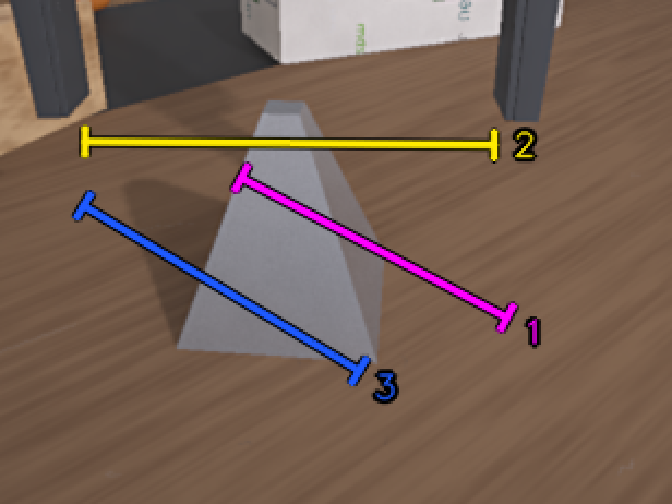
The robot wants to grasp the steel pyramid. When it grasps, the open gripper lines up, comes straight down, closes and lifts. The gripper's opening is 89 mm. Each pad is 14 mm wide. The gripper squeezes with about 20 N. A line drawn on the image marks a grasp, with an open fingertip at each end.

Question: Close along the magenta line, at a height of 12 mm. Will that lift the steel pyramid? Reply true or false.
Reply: false
